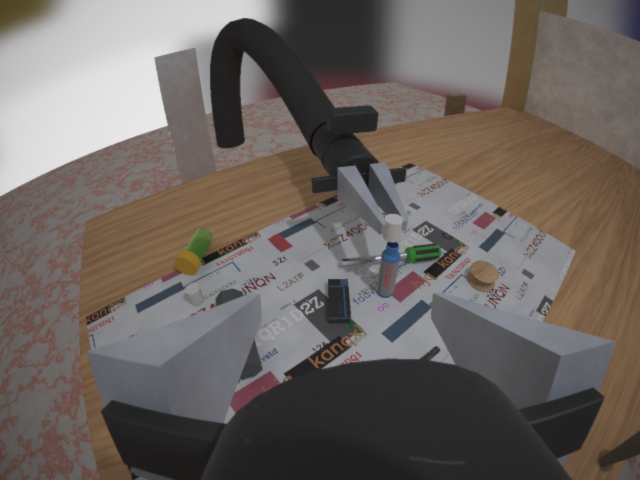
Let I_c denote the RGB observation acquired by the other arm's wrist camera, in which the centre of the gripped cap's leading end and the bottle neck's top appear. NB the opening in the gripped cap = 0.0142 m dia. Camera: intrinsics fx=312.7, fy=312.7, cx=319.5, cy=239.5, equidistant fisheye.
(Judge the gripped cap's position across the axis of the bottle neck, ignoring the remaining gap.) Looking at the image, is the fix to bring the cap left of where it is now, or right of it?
The fix is to bring it right.
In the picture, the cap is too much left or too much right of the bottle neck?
Too much left
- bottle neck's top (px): (392, 244)
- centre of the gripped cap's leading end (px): (391, 236)
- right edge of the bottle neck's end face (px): (399, 245)
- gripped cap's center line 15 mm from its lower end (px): (393, 224)
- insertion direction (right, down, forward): [0.02, 0.77, 0.64]
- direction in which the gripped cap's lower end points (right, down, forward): [0.02, 0.78, 0.62]
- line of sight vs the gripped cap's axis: 53°
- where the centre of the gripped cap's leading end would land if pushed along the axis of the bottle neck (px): (390, 243)
